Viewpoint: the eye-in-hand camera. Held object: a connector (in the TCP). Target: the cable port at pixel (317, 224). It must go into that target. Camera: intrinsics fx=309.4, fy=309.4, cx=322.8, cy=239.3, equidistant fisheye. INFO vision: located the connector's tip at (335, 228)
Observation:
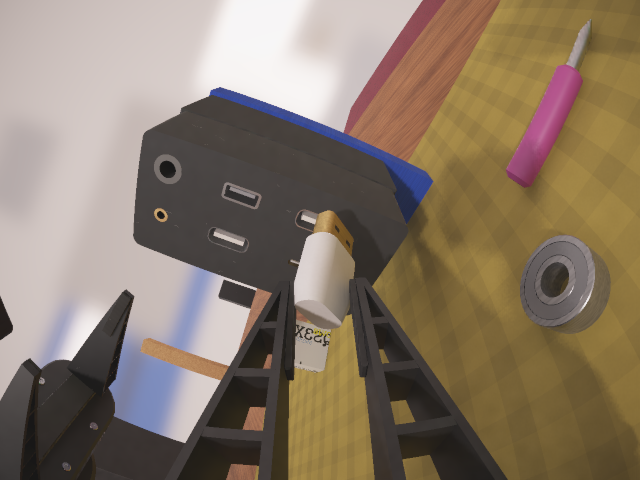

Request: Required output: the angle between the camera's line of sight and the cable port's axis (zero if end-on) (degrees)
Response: 31°
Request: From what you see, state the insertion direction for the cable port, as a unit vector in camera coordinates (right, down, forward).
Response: [0.01, -0.55, 0.83]
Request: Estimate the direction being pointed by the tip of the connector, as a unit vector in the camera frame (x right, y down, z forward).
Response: [0.16, -0.71, 0.68]
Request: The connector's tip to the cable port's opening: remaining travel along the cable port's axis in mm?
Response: 11.5 mm
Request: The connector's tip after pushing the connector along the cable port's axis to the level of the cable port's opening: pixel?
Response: (335, 211)
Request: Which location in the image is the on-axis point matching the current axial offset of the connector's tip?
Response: (317, 241)
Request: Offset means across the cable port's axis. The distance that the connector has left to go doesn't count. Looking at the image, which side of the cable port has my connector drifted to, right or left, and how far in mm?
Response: Right, 6.1 mm
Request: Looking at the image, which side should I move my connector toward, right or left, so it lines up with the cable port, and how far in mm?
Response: Left, 6.1 mm
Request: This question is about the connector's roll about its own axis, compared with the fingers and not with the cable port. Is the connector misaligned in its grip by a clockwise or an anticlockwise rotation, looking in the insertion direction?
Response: Anticlockwise
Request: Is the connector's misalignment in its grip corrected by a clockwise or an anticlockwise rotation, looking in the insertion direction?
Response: Clockwise
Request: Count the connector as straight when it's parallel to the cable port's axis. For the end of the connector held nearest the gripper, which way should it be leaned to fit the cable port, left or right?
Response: right
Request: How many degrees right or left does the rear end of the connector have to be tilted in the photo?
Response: 8° right.
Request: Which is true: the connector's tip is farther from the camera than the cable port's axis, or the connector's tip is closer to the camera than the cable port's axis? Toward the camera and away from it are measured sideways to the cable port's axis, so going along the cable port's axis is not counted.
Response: Closer
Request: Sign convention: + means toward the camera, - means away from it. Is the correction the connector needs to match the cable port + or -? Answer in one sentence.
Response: The correction is -.
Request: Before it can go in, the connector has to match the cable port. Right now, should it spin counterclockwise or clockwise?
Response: counterclockwise
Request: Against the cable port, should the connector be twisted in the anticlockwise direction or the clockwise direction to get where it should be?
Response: anticlockwise
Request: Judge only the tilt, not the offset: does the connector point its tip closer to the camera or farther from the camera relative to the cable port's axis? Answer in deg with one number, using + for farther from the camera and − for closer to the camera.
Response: -13
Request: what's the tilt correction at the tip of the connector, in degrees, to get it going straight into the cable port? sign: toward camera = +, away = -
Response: -13°
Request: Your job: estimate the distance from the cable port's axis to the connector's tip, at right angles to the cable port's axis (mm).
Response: 8.1 mm
